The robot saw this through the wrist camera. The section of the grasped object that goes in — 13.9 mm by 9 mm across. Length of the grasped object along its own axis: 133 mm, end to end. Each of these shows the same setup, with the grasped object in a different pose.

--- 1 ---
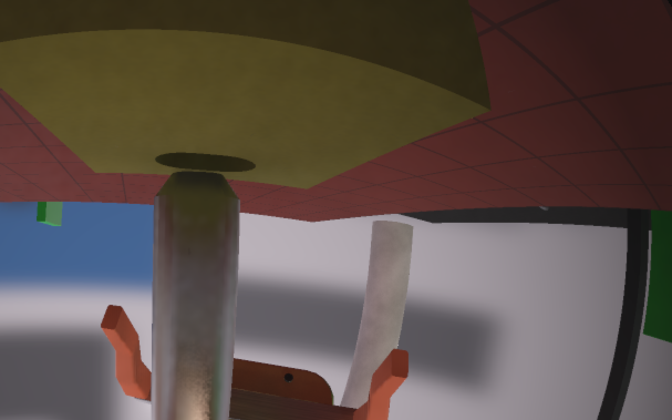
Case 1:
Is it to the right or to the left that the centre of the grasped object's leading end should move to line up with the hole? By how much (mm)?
right, 1.1 mm

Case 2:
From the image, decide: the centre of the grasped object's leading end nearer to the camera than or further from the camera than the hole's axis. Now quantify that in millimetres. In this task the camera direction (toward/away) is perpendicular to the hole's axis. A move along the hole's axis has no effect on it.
further, 3.6 mm

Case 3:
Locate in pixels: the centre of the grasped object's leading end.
(197, 175)

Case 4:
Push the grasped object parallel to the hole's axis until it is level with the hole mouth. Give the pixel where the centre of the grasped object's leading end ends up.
(197, 167)

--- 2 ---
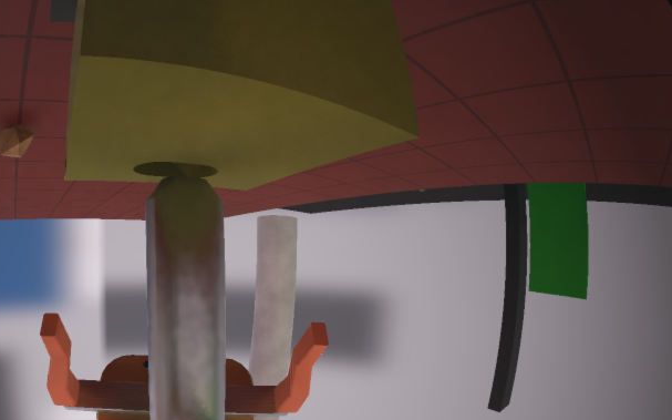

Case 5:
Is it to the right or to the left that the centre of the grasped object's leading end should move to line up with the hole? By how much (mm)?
left, 1.5 mm

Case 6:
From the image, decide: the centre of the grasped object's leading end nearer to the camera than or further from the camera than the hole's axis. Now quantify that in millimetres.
nearer, 0.6 mm

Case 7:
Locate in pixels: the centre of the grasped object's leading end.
(184, 181)

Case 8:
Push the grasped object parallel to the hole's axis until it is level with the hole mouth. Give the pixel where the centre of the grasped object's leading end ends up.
(184, 169)
